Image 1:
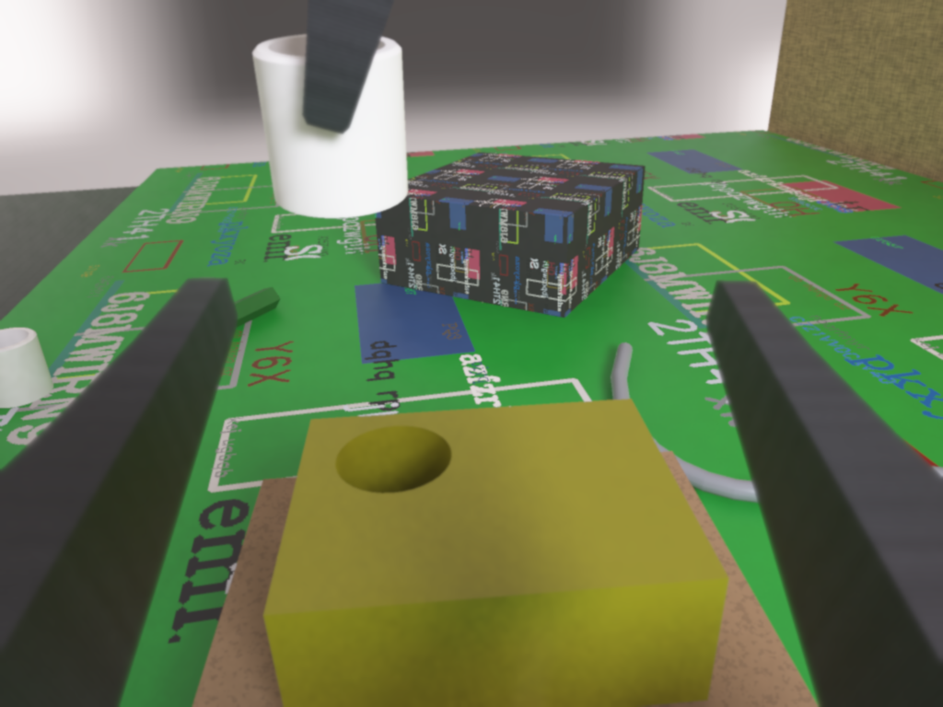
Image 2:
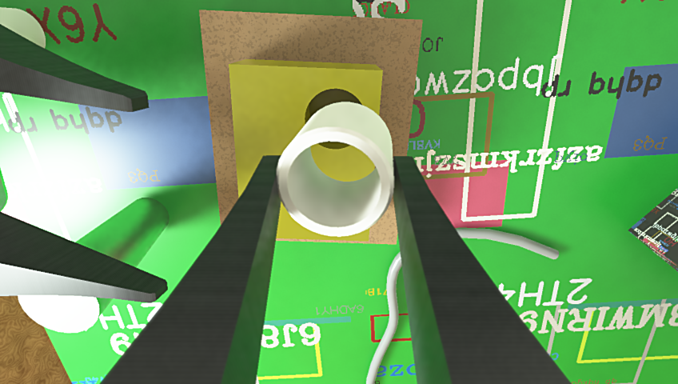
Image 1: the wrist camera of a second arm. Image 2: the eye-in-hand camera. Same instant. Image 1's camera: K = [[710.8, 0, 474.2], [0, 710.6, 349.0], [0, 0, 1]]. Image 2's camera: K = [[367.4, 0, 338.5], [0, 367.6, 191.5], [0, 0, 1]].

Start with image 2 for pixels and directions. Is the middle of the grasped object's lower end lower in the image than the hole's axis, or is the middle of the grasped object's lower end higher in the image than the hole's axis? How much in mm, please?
Higher, 5.3 mm

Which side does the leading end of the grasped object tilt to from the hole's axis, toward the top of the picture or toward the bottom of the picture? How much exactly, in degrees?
Up, 1.2 deg

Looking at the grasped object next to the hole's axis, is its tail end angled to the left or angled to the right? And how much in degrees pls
Left, 7.0 deg

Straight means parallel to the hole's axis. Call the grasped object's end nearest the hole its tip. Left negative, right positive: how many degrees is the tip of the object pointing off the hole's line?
7.0°
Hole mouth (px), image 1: (393, 457)
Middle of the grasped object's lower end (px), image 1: (342, 192)
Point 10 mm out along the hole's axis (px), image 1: (390, 420)
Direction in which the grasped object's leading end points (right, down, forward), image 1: [-0.01, 0.84, 0.55]
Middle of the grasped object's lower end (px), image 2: (345, 148)
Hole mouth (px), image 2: (335, 119)
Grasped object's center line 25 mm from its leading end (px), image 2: (334, 183)
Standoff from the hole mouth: 60.9 mm
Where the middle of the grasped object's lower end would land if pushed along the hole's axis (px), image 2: (342, 107)
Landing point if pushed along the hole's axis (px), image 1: (371, 450)

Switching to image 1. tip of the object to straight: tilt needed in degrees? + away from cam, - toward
-7.0°

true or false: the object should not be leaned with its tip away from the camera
true
